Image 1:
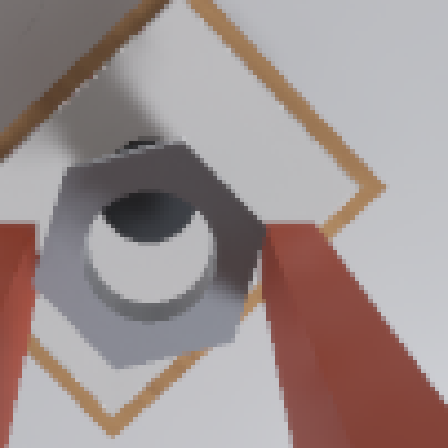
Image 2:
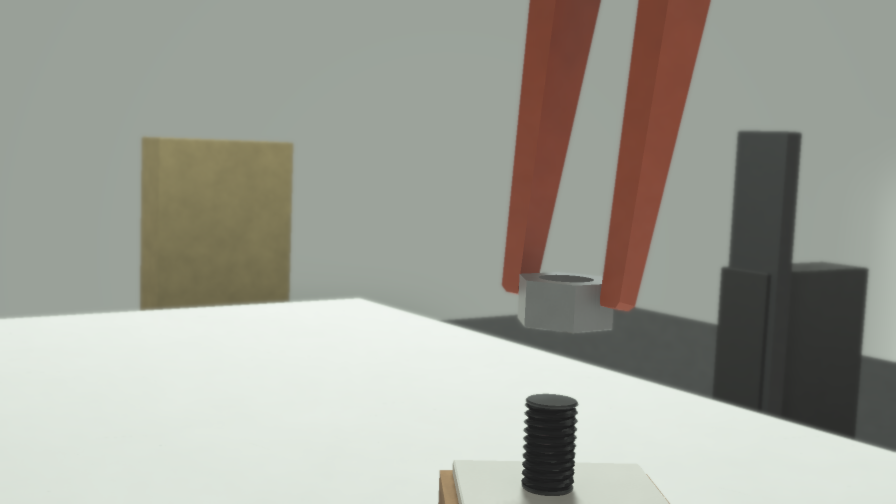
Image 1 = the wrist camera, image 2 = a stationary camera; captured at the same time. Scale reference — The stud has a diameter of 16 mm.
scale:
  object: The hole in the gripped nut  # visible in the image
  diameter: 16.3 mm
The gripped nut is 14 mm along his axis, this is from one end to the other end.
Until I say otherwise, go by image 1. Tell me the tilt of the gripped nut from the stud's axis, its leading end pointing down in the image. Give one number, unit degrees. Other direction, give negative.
0
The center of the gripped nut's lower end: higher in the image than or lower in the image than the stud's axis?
lower
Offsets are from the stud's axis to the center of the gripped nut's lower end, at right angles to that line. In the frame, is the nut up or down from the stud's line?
It's down from the line in the frame.
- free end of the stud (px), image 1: (148, 194)
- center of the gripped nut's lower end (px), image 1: (150, 243)
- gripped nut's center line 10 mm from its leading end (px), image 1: (149, 252)
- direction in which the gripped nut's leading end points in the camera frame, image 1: [0.01, -0.08, 1.00]
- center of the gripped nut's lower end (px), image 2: (563, 324)
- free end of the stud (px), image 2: (551, 399)
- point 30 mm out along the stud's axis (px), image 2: (557, 298)
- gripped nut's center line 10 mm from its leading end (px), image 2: (565, 290)
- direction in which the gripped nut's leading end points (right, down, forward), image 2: [-0.04, 0.99, 0.11]
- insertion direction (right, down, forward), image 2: [-0.04, 0.99, 0.10]
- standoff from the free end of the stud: 22 mm
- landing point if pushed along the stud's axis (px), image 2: (560, 396)
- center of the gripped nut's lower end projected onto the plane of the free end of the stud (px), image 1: (150, 225)
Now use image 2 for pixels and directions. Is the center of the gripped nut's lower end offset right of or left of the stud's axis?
right
